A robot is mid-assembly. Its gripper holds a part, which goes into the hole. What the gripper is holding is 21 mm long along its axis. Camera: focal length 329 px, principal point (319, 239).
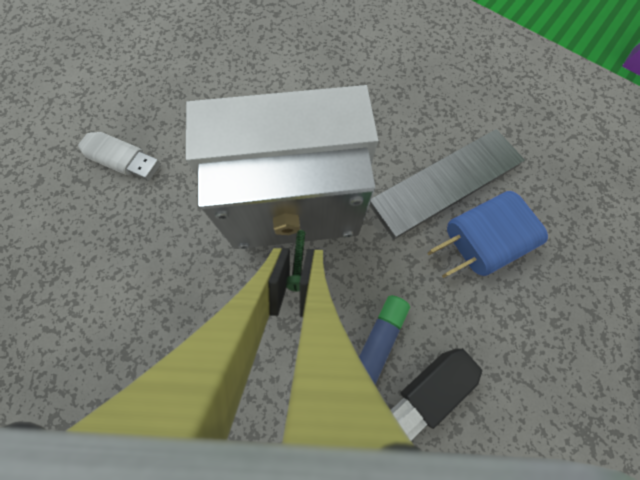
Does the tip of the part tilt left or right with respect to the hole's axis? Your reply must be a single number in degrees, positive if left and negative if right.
-9.9

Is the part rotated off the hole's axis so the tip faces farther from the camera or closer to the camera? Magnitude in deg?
18.6° farther

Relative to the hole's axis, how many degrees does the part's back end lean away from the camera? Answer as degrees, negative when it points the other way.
-18.6

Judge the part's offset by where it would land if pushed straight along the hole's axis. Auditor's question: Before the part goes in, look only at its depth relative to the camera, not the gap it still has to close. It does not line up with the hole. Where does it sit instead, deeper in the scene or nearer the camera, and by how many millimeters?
Nearer the camera, 1.5 mm

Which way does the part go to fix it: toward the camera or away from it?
Away from the camera, 1.5 mm.
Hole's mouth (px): (287, 230)
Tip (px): (301, 232)
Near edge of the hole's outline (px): (287, 228)
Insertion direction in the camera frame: [-0.12, -0.94, 0.32]
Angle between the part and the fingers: 33.0°
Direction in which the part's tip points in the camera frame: [0.05, -0.79, 0.61]
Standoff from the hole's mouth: 1.6 mm
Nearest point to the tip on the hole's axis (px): (287, 235)
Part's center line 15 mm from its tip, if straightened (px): (305, 275)
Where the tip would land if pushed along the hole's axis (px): (300, 227)
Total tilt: 21.0°
